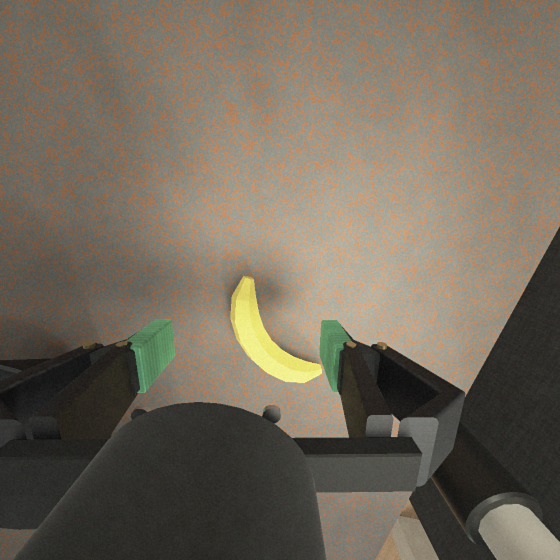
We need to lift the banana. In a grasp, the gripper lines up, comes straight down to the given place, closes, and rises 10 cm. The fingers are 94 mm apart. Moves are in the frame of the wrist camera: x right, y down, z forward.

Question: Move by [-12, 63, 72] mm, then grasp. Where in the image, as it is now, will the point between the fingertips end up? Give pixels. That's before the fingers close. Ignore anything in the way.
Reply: [246, 382]

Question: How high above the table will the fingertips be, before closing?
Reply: 14 mm

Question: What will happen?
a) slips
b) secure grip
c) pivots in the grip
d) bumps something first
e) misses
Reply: d
